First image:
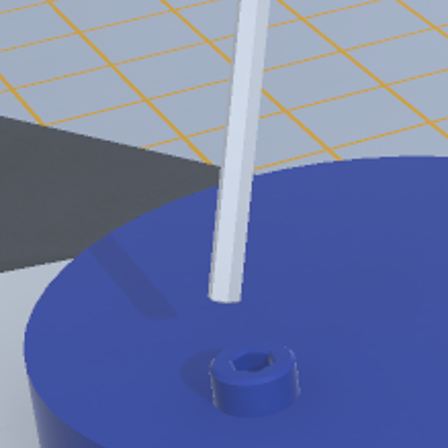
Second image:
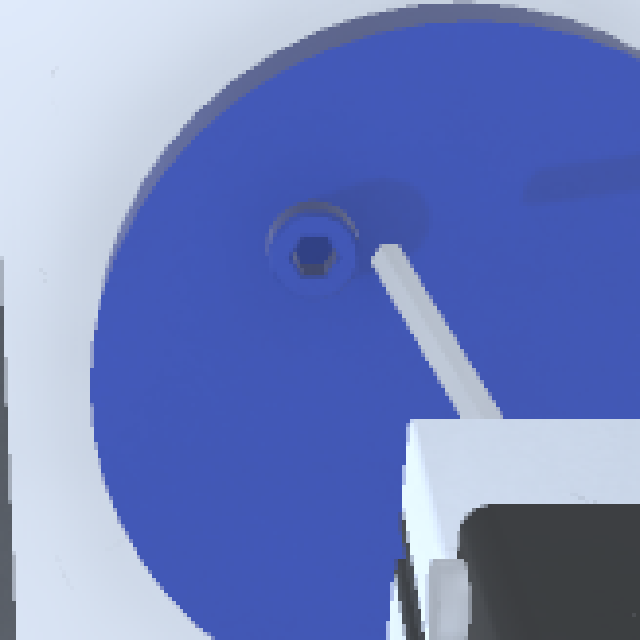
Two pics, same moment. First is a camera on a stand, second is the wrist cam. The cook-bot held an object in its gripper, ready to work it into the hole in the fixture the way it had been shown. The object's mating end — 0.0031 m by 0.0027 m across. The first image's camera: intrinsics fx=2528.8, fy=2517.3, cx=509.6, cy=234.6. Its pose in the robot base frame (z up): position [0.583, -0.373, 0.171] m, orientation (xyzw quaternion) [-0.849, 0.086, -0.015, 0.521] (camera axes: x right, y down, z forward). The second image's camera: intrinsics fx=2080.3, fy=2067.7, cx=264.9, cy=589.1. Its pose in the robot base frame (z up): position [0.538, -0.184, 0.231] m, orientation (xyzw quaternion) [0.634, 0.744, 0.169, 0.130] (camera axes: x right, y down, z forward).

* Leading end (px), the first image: (223, 300)
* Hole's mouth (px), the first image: (252, 359)
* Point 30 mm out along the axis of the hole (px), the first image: (214, 62)
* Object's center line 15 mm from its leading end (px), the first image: (239, 142)
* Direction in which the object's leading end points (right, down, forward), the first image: [-0.11, 0.98, 0.16]
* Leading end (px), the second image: (387, 257)
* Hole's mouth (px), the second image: (314, 256)
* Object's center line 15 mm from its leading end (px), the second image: (443, 353)
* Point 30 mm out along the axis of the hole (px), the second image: (331, 366)
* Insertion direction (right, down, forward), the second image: [-0.02, -0.42, 0.91]
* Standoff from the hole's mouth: 0.36 cm
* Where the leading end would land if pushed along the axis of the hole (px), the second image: (383, 246)
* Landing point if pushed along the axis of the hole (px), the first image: (228, 333)
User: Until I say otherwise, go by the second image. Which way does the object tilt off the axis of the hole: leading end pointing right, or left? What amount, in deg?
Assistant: 10 degrees left
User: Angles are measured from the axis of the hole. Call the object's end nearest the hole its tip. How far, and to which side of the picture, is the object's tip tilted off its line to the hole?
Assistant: 10° to the left
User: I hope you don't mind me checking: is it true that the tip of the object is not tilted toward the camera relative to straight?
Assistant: No
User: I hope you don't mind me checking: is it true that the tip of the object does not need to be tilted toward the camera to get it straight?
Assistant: Yes
